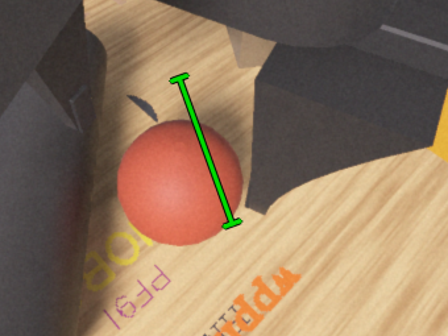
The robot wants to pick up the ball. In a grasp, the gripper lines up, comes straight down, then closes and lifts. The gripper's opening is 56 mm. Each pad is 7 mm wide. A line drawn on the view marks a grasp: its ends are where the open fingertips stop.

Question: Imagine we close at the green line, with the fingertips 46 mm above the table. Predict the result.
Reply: The fingers miss it, and close on air.
